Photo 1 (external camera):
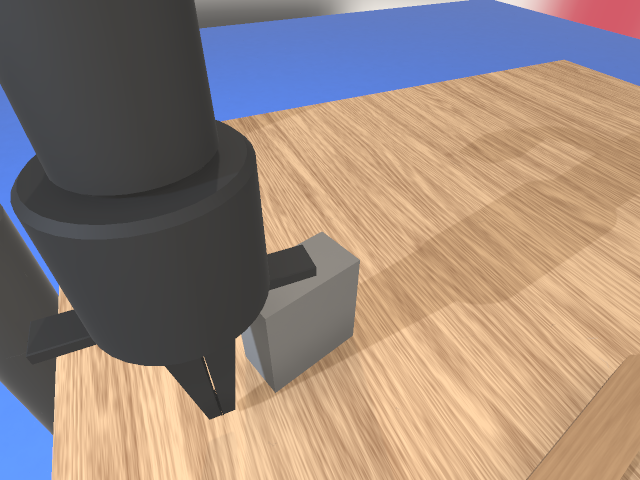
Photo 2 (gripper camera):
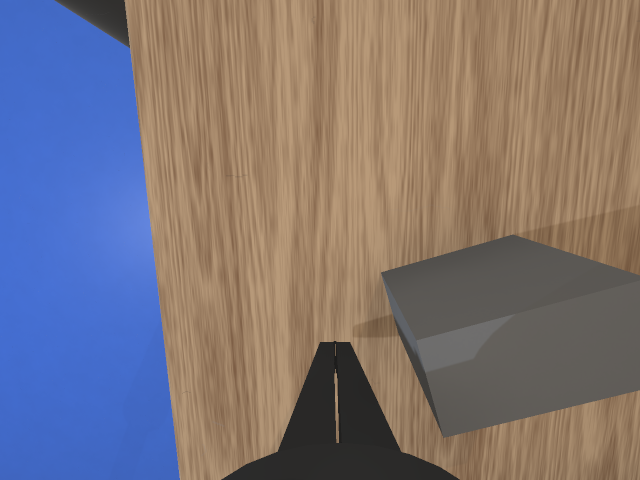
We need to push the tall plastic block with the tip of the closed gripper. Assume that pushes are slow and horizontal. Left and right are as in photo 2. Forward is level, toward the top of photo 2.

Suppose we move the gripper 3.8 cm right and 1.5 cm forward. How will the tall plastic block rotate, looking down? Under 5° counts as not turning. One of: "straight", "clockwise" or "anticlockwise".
straight

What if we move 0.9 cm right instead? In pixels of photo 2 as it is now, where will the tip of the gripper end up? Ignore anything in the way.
(353, 347)
